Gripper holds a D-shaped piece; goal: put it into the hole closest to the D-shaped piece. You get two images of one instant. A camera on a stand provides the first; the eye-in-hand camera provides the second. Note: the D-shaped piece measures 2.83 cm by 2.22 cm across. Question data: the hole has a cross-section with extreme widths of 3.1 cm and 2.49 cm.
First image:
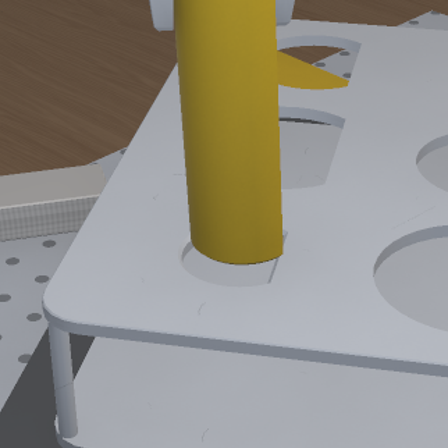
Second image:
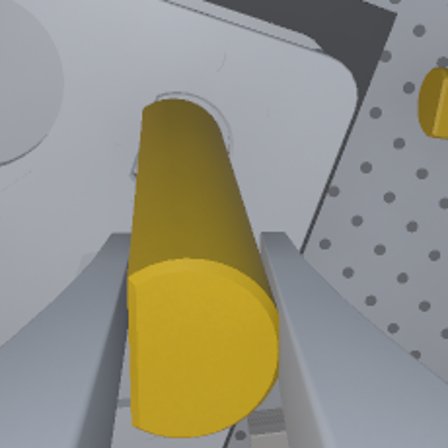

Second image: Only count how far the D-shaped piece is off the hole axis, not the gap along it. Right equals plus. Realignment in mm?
1 mm

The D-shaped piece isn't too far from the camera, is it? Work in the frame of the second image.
No, it isn't.

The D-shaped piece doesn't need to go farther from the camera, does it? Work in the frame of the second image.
Yes, it does.

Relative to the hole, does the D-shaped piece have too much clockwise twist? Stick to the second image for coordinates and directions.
No.

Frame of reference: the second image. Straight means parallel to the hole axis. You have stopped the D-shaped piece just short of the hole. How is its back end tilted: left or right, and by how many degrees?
Right, 2°

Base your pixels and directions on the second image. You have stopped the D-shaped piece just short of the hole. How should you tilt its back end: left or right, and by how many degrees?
Left, 2°
